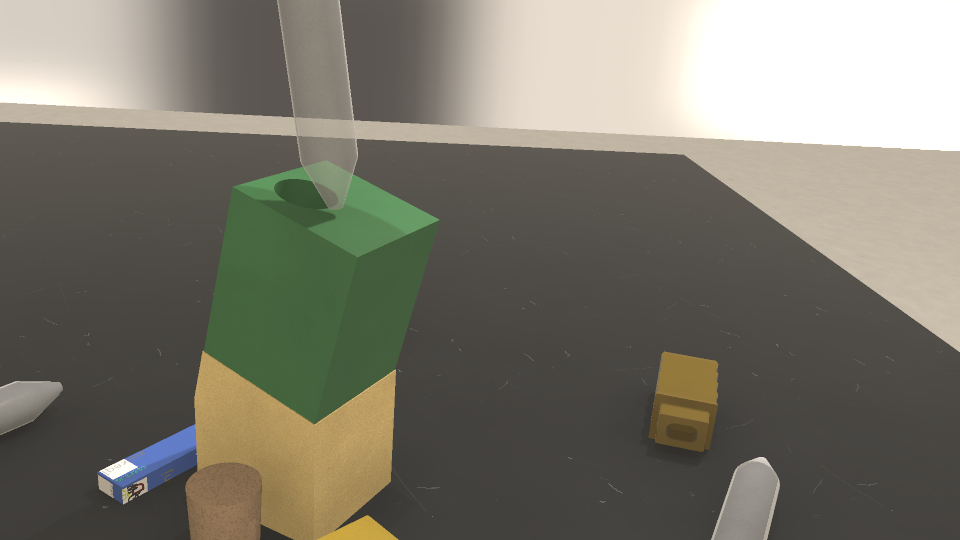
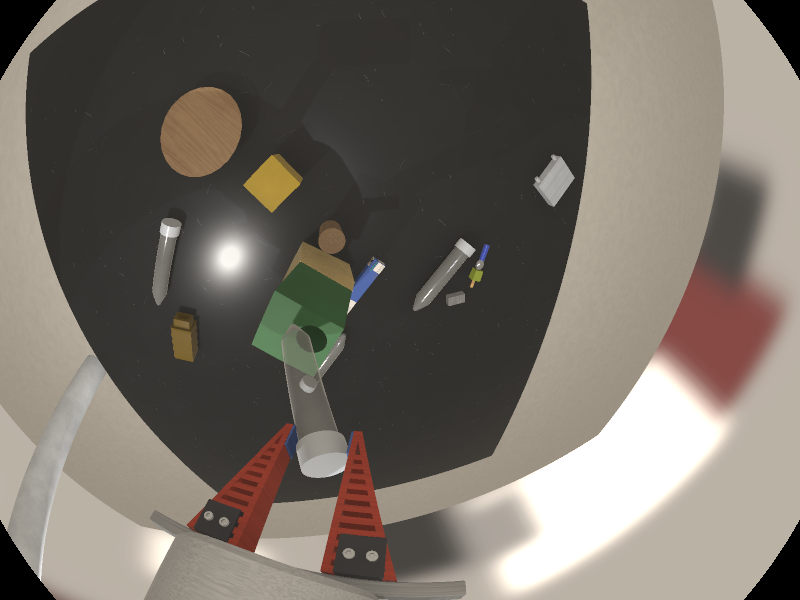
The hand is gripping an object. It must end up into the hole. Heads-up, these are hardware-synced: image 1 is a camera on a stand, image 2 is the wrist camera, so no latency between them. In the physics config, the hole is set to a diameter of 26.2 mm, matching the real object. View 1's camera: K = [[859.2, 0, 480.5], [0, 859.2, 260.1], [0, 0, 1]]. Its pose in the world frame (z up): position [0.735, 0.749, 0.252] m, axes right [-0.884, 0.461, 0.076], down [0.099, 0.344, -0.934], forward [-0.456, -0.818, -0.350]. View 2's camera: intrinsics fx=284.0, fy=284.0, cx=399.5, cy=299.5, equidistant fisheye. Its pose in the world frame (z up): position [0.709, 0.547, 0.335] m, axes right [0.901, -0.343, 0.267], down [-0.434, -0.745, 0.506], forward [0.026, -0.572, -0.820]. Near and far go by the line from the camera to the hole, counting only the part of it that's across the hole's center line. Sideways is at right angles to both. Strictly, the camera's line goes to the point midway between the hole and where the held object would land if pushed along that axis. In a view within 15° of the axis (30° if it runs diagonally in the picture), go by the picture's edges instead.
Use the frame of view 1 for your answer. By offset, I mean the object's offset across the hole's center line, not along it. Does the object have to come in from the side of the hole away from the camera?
No

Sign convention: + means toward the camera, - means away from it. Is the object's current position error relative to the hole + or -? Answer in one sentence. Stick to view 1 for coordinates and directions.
The error is +.

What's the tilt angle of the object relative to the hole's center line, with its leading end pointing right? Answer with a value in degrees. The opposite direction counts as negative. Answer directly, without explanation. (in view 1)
20

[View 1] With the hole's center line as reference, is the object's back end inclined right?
No

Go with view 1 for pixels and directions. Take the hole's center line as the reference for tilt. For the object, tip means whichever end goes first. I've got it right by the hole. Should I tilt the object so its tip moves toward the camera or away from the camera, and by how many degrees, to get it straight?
Tip away from the camera, 9°

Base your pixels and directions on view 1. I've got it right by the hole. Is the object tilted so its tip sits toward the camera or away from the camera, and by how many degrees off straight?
Tip toward the camera, 9°

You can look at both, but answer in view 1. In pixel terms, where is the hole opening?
[306, 193]

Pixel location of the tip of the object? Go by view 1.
[335, 208]

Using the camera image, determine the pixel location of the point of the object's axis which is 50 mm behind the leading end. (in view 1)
[319, 80]

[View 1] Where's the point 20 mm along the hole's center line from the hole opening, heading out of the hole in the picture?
[316, 148]

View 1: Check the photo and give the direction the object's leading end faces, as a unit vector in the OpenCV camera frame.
[0.07, 0.94, 0.34]

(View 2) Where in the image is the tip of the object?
[293, 326]

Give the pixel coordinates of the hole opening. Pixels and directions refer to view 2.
[311, 339]

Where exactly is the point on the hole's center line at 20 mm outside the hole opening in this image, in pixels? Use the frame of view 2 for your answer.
[306, 353]

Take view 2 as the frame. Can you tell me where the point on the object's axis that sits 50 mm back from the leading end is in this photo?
[301, 370]

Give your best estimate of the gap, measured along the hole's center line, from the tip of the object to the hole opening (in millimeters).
3.2 mm

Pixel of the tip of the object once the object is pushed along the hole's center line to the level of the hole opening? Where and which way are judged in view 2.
[294, 324]

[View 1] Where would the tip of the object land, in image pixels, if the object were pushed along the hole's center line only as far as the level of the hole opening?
[334, 215]
